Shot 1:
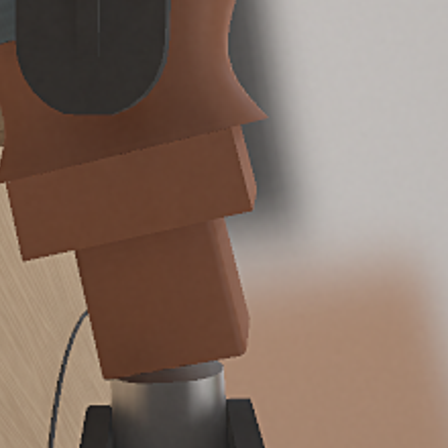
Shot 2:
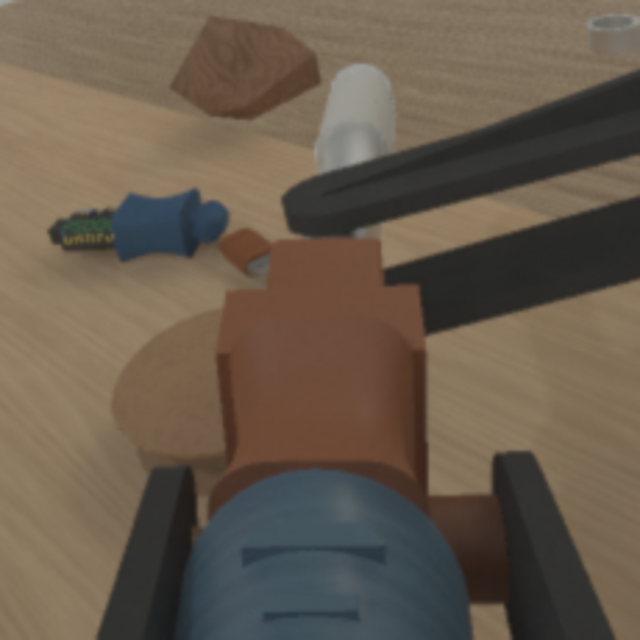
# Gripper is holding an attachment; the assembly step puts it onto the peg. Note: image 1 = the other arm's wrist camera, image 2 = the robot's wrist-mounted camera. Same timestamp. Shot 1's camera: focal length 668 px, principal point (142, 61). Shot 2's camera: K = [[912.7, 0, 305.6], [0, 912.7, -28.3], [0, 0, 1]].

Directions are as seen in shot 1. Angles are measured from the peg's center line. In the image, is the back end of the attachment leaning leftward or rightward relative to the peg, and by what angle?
Leftward, 11°

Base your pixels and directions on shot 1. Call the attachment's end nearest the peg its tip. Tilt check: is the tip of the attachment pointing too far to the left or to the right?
right

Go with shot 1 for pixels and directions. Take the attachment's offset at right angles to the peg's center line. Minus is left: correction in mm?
-2.6 mm

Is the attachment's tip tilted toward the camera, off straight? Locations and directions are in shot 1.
No.

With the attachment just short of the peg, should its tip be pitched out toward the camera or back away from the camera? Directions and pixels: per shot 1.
Out toward the camera

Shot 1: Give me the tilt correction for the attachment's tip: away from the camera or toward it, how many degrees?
Toward the camera, 2°
